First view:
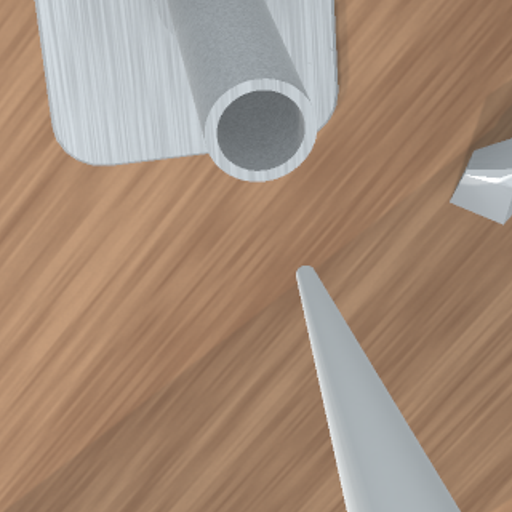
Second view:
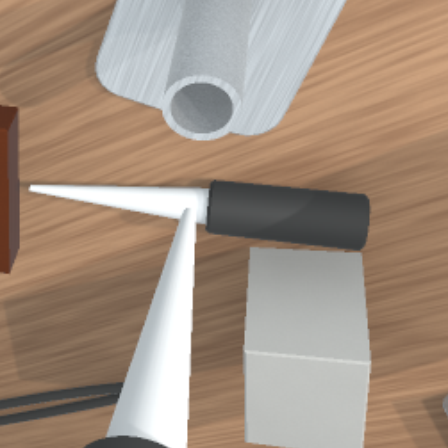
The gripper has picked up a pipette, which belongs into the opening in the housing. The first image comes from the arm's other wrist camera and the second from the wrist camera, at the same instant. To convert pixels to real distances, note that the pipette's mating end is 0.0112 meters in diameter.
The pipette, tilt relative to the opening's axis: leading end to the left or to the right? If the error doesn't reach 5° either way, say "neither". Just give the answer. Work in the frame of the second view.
neither
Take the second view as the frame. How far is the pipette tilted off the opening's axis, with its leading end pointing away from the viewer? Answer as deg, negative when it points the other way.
-1
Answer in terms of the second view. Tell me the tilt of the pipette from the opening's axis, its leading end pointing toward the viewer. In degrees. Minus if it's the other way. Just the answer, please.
+1
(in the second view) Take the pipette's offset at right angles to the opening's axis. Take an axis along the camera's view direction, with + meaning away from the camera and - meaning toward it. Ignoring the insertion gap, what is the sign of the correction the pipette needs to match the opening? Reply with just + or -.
+
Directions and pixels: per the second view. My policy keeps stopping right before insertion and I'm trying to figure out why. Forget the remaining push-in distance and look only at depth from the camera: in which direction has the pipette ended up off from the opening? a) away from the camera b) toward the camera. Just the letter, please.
b
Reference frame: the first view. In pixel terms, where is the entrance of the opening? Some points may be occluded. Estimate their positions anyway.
(261, 131)
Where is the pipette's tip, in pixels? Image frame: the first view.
(305, 273)
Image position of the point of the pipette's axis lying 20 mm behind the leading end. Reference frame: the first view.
(343, 368)
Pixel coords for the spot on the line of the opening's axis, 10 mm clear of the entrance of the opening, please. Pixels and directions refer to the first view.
(272, 162)
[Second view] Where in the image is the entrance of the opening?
(201, 108)
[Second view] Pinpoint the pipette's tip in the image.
(189, 212)
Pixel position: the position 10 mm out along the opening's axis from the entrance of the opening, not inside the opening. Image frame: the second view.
(197, 134)
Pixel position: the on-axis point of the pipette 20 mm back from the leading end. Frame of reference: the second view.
(174, 290)
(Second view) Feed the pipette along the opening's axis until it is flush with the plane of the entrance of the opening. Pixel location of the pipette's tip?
(205, 105)
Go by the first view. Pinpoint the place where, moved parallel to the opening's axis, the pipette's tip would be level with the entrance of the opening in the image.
(257, 138)
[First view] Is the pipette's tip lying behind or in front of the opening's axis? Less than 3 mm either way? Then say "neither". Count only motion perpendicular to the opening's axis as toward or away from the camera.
neither
